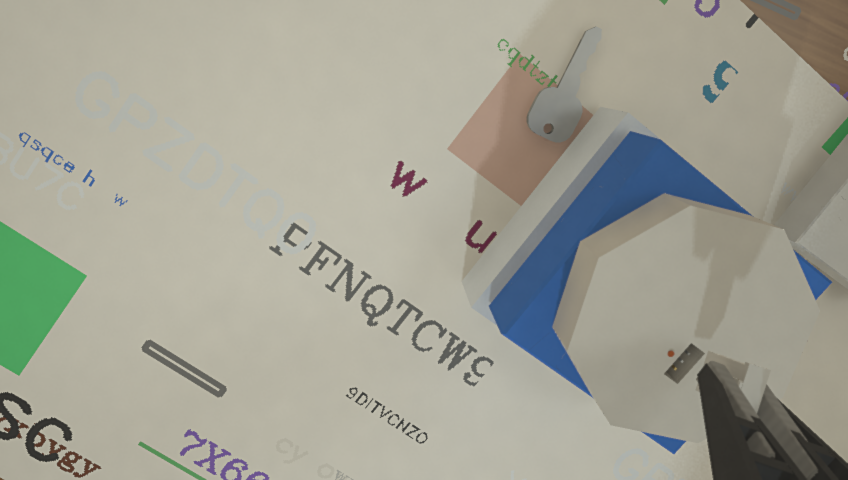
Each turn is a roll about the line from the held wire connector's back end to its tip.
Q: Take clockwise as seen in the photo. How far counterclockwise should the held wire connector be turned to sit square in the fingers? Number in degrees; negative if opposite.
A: -2.8
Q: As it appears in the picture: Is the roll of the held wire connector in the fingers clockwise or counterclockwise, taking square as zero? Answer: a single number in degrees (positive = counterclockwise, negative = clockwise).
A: +2.8
